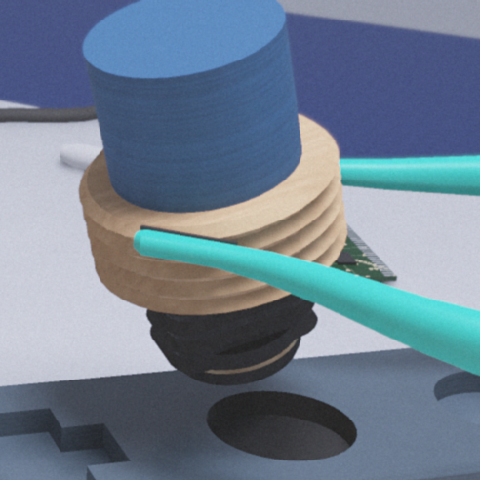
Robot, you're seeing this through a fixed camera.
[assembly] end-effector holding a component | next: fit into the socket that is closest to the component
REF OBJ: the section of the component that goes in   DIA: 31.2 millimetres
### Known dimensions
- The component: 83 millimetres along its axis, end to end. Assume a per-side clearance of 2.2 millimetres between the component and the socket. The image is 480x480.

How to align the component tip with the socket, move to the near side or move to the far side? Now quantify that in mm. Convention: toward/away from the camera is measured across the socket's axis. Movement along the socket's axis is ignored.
Near side, 7.1 mm
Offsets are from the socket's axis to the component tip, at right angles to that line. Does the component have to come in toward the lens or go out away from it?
in
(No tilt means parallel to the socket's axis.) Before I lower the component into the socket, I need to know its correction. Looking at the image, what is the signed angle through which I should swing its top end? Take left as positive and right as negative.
-11.7°
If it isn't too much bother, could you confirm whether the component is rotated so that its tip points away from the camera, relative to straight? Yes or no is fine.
Yes
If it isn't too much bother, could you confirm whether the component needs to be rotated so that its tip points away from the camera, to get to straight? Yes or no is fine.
No
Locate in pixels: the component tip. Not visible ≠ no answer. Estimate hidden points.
[236, 347]
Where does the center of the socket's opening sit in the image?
[281, 424]
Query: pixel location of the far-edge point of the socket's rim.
[283, 392]
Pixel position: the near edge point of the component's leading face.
[234, 385]
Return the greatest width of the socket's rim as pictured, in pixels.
152 px
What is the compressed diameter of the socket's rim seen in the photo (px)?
68 px
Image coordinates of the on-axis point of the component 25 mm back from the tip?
[221, 260]
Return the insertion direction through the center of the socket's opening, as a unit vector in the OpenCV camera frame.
[-0.04, 0.93, 0.37]
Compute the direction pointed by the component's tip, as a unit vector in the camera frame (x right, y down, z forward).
[0.21, 0.83, 0.52]
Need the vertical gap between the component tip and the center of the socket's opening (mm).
15.5 mm
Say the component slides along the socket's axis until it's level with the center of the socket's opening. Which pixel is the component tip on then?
[230, 405]
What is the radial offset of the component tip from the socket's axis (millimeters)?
14.3 mm
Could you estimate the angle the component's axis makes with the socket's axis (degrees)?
17.7°
